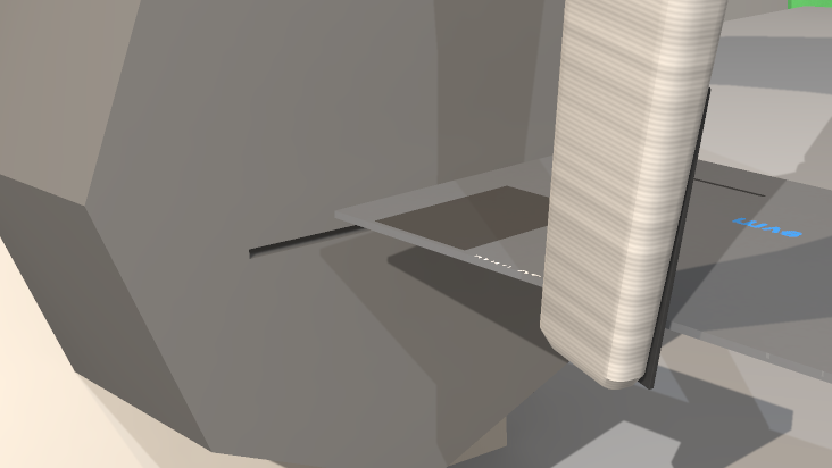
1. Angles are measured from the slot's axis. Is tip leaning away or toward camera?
toward
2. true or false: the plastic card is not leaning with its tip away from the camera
true
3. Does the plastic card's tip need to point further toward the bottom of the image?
Yes
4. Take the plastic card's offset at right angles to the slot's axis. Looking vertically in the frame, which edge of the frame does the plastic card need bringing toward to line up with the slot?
The bottom edge
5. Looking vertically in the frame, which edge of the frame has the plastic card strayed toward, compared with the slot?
The top edge
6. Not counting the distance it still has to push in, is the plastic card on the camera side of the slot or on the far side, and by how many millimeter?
On the far side, 1.4 mm.
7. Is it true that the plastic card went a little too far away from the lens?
Yes
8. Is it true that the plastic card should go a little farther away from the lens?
No
